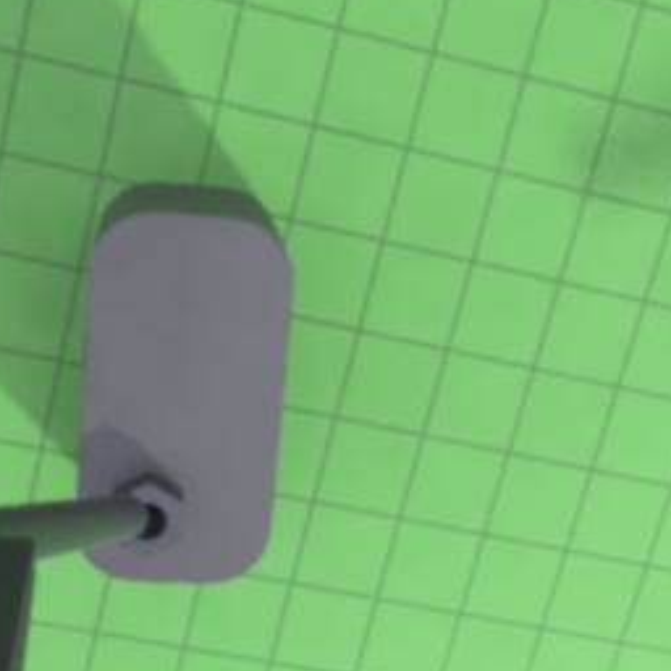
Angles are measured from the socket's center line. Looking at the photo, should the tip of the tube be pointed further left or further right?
It should be pointed further left.

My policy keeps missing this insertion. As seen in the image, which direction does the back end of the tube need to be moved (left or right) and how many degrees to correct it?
Right, 12 degrees

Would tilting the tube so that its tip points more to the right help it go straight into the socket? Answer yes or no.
no

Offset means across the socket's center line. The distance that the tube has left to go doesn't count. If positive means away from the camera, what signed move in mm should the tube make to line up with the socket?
+13.1 mm

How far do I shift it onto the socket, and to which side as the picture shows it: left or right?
3.7 mm to the right

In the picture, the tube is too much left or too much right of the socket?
Too much left

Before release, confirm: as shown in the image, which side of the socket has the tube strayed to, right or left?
Left

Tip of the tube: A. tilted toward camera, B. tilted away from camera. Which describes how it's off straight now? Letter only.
B

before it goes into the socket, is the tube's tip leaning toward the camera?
no

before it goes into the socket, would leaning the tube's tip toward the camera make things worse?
no
